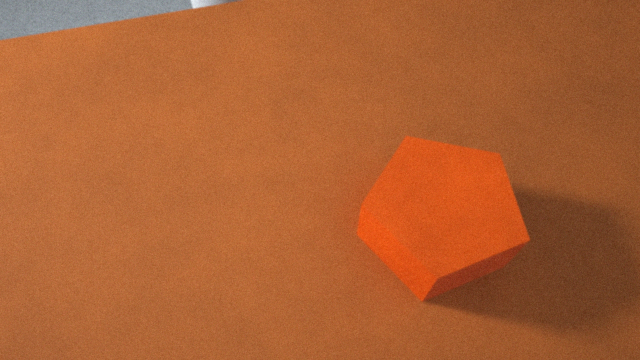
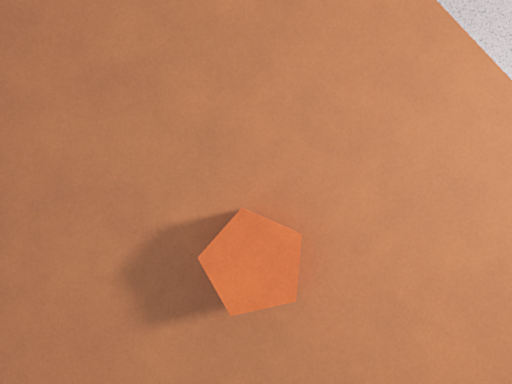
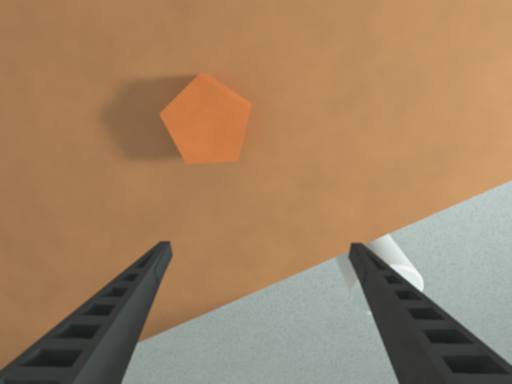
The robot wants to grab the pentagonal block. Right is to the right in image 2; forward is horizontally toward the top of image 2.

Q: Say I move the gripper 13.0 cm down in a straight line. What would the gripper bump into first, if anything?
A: Nothing
